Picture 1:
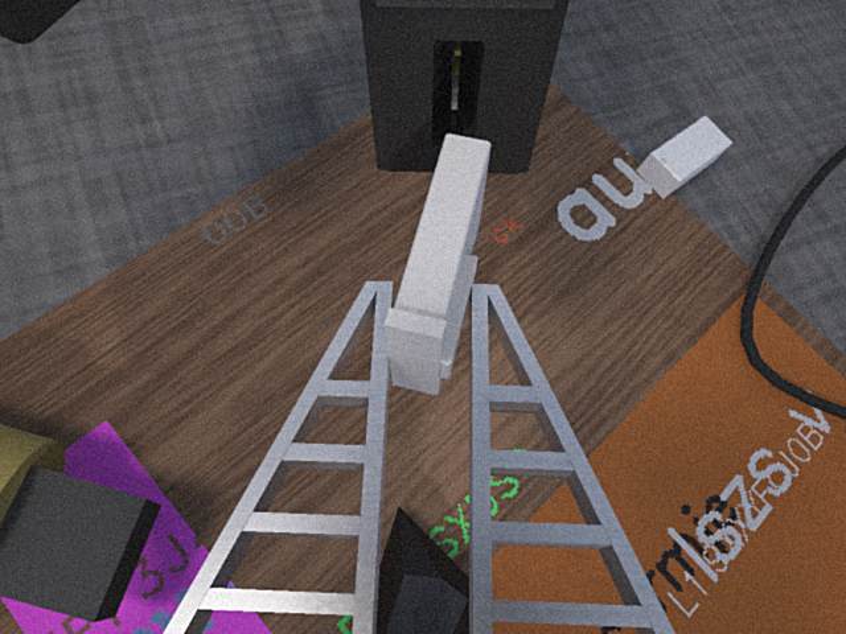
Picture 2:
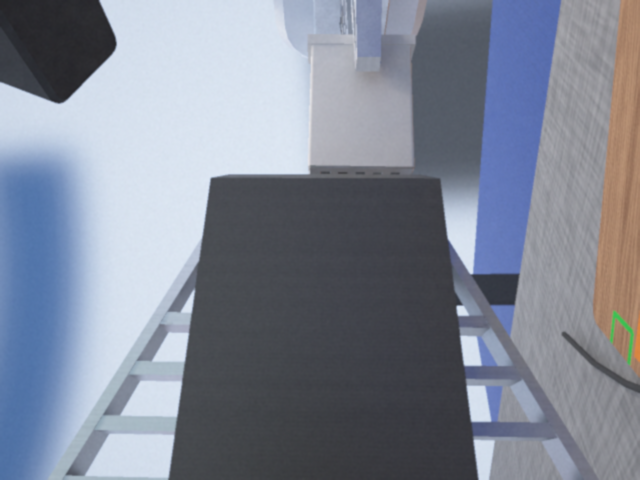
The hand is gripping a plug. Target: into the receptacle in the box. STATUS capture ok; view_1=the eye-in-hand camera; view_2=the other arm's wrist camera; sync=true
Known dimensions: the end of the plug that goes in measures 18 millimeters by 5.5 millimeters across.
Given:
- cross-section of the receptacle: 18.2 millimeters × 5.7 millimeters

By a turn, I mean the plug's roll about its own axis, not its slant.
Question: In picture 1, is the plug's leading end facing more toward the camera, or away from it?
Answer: away
